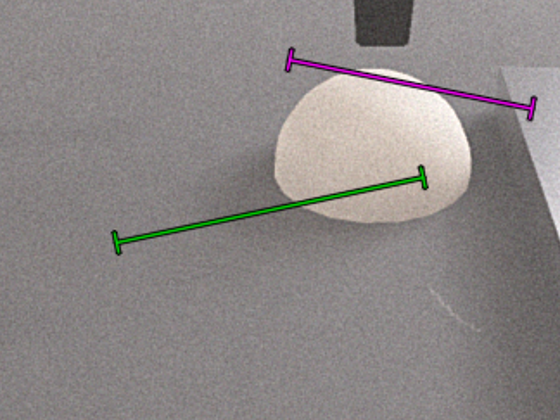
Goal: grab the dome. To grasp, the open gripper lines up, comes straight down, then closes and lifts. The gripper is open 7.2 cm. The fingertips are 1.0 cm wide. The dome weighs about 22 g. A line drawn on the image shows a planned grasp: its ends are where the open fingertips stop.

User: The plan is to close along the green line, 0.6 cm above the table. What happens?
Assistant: A finger hits the dome on the way in.
